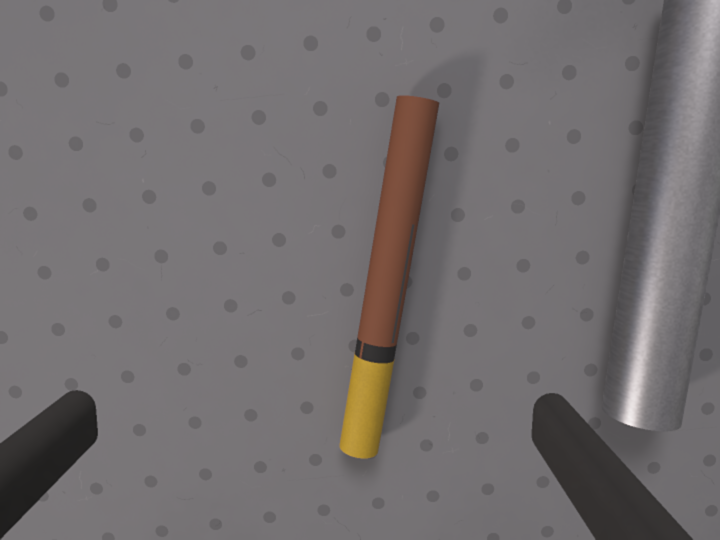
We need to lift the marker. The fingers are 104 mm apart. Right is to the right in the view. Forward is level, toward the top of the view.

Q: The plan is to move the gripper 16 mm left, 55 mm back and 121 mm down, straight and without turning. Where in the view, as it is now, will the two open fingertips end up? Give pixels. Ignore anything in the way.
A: (191, 417) and (413, 418)

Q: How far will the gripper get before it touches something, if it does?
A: About 107 mm

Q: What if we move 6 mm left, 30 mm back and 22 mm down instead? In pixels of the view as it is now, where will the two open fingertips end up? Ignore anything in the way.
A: (118, 484) and (481, 486)

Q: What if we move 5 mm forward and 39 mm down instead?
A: (154, 350) and (494, 352)

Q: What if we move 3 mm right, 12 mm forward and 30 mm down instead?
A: (150, 335) and (511, 337)
